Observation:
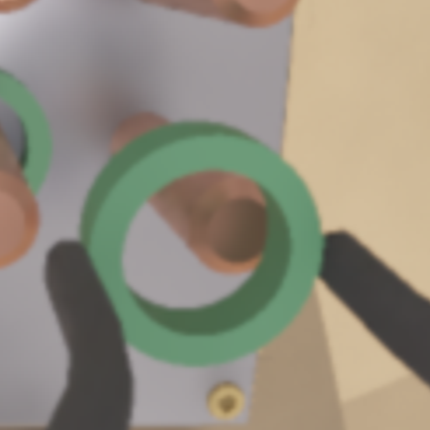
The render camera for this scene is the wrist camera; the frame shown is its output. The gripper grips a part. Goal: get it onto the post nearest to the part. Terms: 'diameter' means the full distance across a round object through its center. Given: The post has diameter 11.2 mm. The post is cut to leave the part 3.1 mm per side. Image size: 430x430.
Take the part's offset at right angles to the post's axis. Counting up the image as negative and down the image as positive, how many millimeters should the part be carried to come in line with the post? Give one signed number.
+0.7 mm

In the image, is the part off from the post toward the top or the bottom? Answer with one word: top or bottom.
top

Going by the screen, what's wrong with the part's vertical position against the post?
It's high

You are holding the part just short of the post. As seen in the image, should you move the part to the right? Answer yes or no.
Yes

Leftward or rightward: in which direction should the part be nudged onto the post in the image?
Rightward

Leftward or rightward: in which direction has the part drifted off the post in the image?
Leftward
